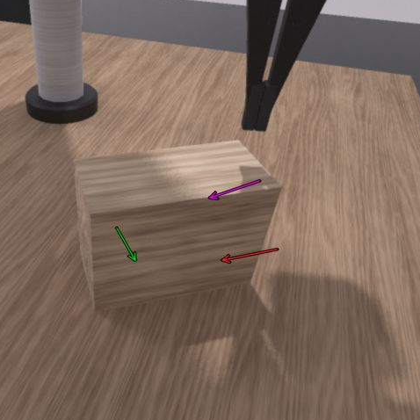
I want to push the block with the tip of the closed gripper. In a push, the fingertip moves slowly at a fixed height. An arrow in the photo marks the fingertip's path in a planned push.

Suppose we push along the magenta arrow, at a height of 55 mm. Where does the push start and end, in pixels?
From (259, 180) to (210, 197)

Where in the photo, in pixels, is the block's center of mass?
(167, 224)

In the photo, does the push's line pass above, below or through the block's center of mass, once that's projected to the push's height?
Through it

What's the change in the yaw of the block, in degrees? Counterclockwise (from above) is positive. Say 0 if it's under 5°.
0
